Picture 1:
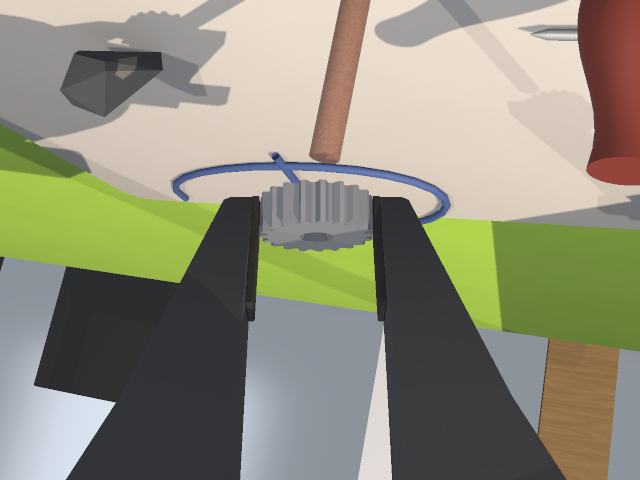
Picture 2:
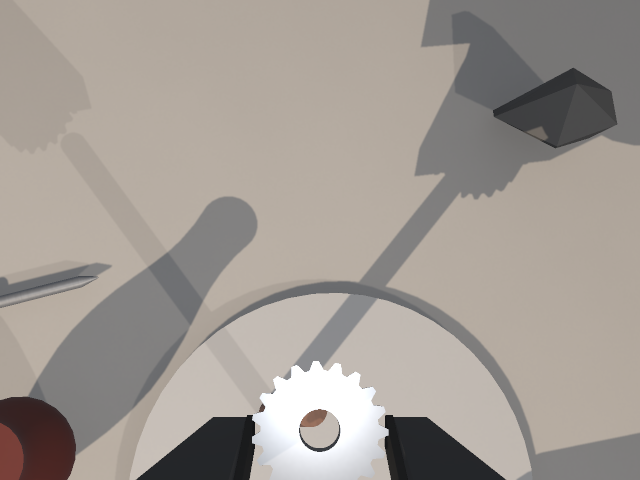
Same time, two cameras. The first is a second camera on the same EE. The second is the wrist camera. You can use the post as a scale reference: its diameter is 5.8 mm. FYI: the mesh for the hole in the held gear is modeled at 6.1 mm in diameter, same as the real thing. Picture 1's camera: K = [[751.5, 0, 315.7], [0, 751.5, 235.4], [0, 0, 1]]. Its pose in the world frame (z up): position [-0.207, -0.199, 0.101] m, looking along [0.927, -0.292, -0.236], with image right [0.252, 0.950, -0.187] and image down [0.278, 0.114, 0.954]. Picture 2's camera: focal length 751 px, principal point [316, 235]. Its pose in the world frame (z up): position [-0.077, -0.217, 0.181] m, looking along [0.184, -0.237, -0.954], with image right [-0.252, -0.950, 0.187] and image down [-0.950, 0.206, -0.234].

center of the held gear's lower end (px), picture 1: [316, 198]
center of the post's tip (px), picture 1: [324, 157]
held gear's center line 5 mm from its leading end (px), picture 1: [316, 225]
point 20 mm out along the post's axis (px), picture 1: [303, 261]
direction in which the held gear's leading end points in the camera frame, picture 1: [0.00, -0.96, 0.28]
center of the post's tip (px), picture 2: [310, 409]
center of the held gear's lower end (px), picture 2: [319, 428]
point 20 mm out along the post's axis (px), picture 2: [335, 407]
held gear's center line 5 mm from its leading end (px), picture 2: [319, 429]
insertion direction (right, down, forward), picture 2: [-0.19, 0.23, 0.95]
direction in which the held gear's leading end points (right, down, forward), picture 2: [0.00, 0.20, 0.98]
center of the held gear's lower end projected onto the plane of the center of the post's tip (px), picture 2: [309, 427]
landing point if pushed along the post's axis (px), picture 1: [325, 152]

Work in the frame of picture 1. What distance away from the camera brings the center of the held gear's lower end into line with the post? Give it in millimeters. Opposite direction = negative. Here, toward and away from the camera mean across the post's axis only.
3

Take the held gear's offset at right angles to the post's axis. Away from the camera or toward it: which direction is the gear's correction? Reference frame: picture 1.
Away from the camera.

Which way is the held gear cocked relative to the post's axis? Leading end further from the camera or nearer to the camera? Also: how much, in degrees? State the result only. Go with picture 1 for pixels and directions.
further, 3 degrees

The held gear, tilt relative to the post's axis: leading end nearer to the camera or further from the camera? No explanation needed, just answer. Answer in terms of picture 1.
further

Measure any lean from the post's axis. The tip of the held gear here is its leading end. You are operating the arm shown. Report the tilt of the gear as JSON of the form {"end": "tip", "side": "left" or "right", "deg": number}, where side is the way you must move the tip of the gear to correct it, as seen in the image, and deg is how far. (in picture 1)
{"end": "tip", "side": "right", "deg": 11}

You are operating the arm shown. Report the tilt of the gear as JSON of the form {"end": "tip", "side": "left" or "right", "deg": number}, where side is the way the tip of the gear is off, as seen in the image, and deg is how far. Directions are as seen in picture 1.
{"end": "tip", "side": "left", "deg": 11}
